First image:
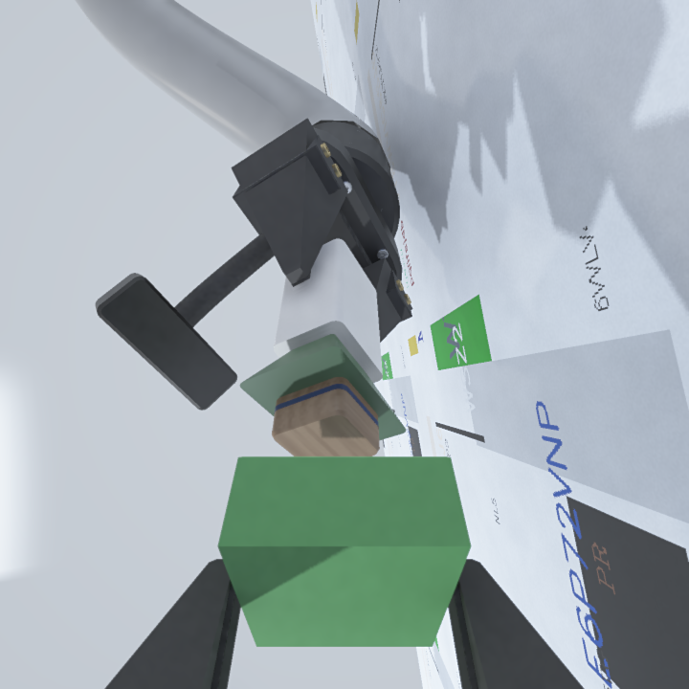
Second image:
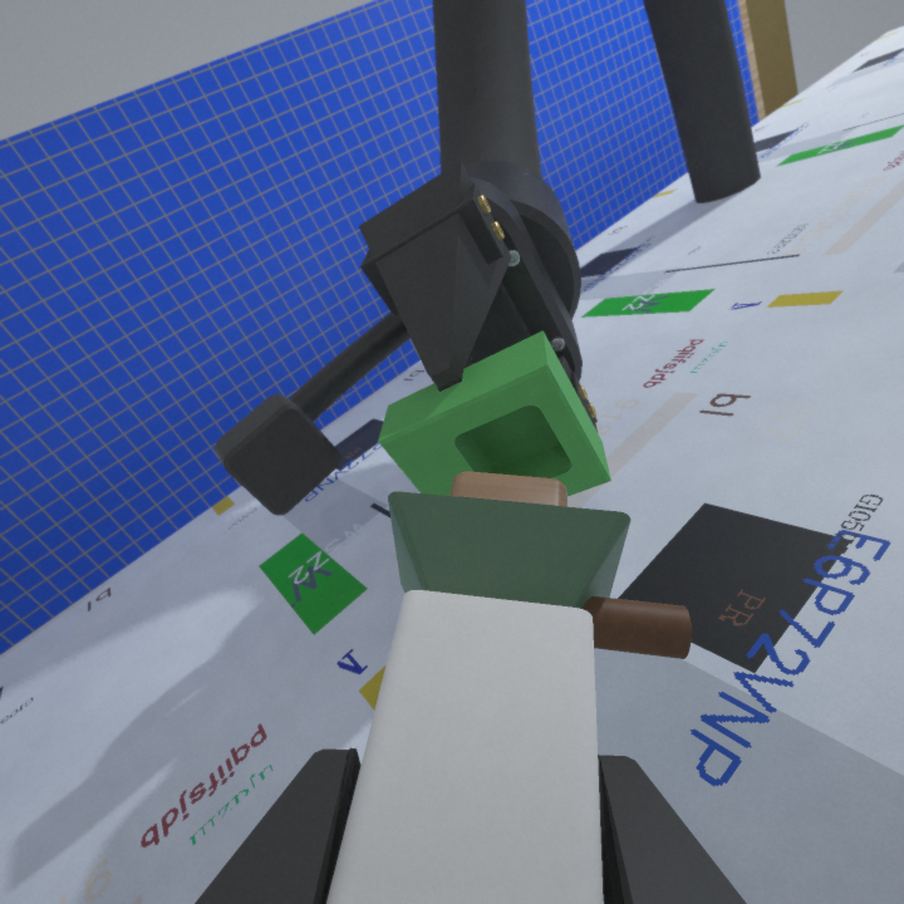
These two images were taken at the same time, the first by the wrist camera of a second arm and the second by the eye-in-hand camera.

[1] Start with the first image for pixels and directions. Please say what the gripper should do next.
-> Tilt the grasped fitting's back end 6° away from the camera, pivoting on its leading end. Roll it 29° counterclockwise, as seen from its back end. Shift the grasped fitting 3.7 mm right. Then push it straight in.
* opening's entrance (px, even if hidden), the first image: (340, 530)
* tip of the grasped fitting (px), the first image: (326, 445)
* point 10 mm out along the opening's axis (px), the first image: (341, 488)
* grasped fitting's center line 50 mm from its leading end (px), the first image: (331, 314)
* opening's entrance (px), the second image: (513, 454)
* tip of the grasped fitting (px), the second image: (508, 511)
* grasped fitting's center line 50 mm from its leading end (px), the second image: (478, 792)
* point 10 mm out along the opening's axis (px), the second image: (514, 483)
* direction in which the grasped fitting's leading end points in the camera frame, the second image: [0.15, -0.66, 0.73]
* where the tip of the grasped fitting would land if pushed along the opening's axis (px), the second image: (506, 442)
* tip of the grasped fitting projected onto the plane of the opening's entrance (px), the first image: (323, 531)

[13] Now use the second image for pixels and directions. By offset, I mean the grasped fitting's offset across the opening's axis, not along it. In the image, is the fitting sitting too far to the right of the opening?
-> No

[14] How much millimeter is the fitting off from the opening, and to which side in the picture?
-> 1.5 mm to the left

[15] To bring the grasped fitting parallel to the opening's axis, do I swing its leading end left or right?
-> left

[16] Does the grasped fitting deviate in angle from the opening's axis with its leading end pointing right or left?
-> right
